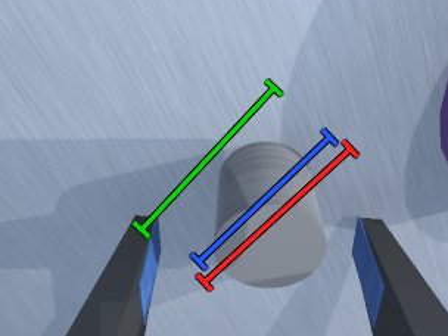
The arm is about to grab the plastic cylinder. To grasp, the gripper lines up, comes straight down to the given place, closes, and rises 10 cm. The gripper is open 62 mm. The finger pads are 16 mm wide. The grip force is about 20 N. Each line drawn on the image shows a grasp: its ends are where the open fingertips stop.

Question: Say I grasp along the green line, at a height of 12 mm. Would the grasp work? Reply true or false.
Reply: false
